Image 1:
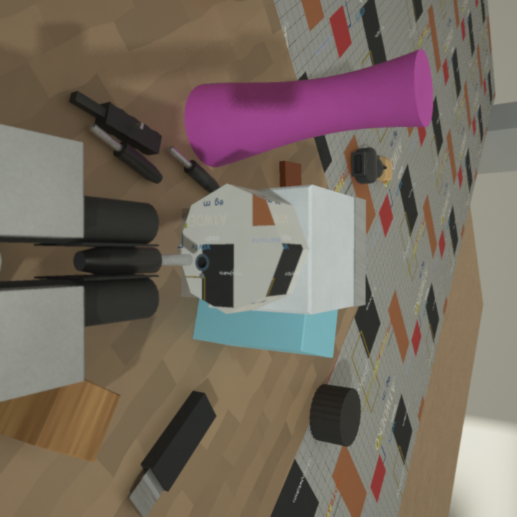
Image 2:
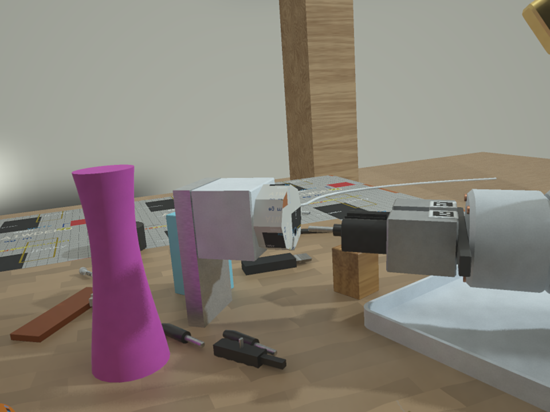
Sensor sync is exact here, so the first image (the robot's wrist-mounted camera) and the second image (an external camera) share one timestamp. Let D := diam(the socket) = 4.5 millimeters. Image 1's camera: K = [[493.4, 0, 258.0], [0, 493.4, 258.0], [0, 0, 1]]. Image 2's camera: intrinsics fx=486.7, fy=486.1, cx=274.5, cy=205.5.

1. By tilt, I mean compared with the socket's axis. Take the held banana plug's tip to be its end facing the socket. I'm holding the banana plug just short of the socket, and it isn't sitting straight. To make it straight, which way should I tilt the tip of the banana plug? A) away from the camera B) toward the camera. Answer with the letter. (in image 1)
A

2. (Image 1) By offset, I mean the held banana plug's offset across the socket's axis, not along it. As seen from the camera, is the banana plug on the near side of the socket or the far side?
near

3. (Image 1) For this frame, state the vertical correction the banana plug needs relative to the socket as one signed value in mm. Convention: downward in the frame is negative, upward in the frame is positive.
-0.9 mm

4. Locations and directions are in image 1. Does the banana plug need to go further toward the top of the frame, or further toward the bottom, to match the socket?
Further toward the bottom
